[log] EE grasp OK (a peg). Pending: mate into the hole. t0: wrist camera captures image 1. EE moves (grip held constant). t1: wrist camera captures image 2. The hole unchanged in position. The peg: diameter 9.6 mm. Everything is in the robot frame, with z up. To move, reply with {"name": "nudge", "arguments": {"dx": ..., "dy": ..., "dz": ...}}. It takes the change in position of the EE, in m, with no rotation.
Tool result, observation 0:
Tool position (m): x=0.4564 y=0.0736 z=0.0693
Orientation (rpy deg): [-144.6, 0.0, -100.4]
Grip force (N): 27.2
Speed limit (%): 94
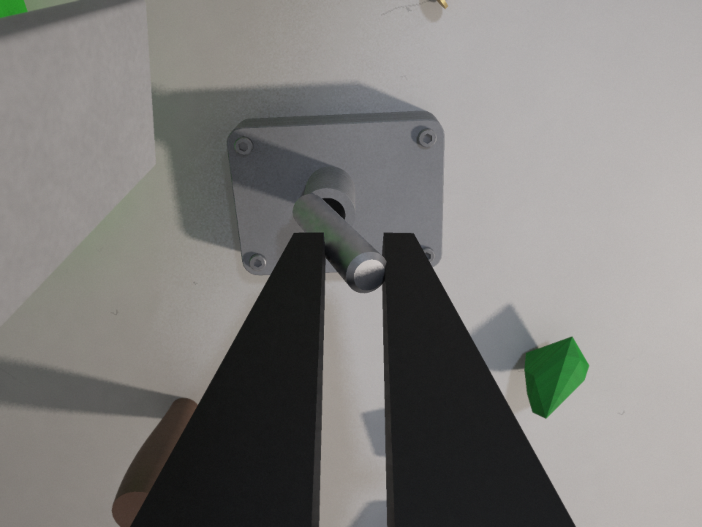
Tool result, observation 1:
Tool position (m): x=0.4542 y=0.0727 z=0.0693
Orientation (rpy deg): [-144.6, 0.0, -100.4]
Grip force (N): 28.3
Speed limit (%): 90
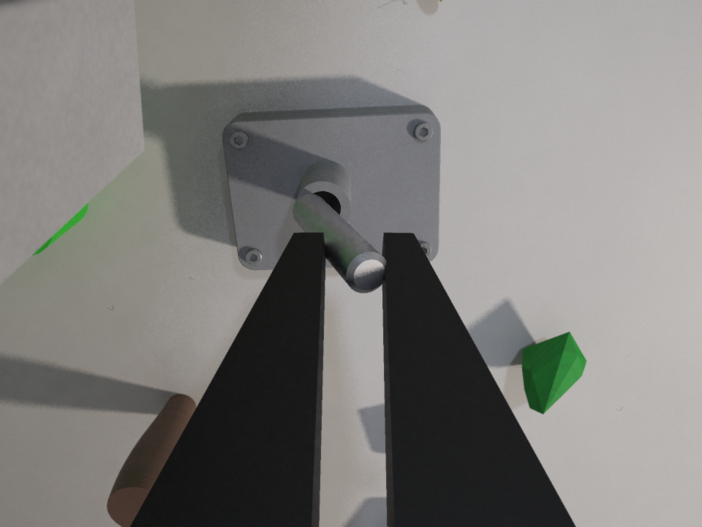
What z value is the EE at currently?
0.0693
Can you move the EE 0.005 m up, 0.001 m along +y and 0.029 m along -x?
{"name": "nudge", "arguments": {"dx": -0.0290, "dy": 0.0010, "dz": 0.0050}}
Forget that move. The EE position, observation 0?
x=0.4564 y=0.0736 z=0.0693
